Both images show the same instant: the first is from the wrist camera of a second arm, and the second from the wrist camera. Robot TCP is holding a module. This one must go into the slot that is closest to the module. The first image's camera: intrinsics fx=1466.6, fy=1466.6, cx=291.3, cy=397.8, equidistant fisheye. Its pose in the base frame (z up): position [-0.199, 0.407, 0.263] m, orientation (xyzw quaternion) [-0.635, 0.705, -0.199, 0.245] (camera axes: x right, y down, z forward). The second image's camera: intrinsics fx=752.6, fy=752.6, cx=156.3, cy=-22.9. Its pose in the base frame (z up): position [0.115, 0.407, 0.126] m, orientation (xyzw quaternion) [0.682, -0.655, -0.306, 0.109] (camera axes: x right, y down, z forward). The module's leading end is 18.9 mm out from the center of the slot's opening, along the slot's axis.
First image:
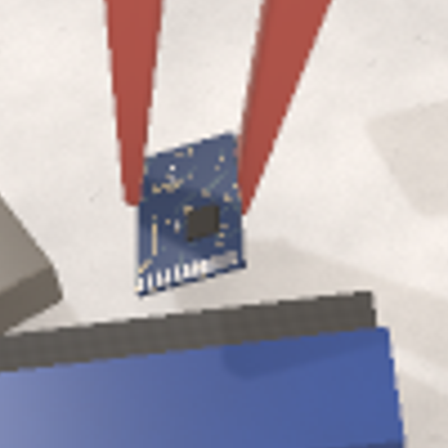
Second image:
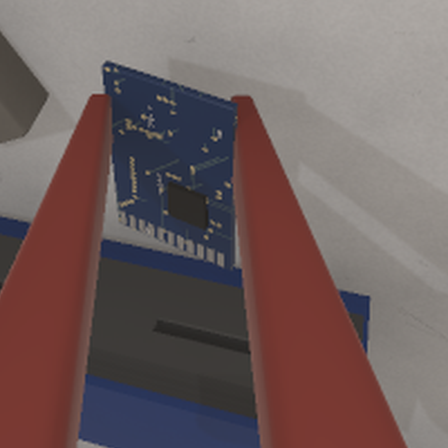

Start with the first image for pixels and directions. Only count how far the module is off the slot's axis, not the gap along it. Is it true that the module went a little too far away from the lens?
Yes
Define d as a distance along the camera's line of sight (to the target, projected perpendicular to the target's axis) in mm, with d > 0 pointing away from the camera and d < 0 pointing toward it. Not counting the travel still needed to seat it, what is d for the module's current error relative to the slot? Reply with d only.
6
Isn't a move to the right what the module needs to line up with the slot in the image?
Yes
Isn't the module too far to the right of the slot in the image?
No
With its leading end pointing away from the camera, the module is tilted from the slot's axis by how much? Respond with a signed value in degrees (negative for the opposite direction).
0
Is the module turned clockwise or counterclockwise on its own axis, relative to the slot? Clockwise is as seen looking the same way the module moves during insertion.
clockwise
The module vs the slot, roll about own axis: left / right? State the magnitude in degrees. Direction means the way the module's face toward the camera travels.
left, 13°
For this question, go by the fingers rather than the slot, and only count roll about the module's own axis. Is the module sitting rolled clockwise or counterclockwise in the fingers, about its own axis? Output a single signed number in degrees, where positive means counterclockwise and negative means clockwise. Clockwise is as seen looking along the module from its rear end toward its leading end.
-27
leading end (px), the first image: (190, 281)
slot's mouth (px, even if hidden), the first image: (235, 332)
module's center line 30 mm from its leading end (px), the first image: (186, 176)
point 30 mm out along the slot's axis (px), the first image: (228, 218)
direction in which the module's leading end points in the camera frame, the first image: [0.07, 0.80, -0.60]
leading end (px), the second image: (175, 243)
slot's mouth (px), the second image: (216, 338)
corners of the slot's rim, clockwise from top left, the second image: (157, 318), (280, 347), (278, 359), (154, 329)
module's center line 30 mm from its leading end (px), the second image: (169, 126)
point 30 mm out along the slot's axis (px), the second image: (216, 238)
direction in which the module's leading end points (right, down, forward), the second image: [0.05, 0.83, 0.56]
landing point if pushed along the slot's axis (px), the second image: (178, 303)
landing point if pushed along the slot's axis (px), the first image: (193, 354)
